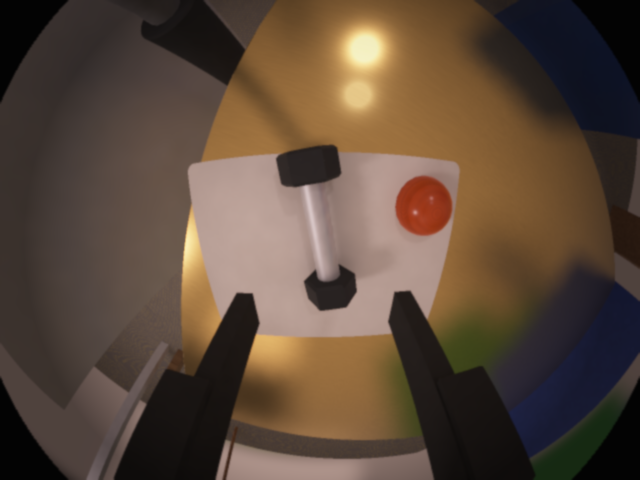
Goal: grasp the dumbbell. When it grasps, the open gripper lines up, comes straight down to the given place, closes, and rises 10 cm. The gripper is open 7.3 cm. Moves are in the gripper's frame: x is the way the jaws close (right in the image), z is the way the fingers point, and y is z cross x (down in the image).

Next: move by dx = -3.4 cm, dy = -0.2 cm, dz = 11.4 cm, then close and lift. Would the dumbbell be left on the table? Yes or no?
Yes
